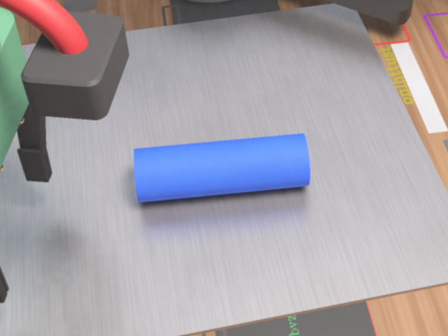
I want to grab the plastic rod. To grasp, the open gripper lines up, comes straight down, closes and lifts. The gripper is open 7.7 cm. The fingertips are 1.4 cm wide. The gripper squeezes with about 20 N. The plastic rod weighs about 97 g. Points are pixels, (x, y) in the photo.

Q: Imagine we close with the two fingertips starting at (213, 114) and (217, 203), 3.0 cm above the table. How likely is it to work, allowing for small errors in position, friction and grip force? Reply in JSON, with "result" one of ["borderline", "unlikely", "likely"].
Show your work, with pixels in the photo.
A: Way in: clear.
The fingers overlap it by 0.6 cm from their tips.
They meet a corner or a slope.
That's too steep for friction to hold.
Answer: {"result": "unlikely"}
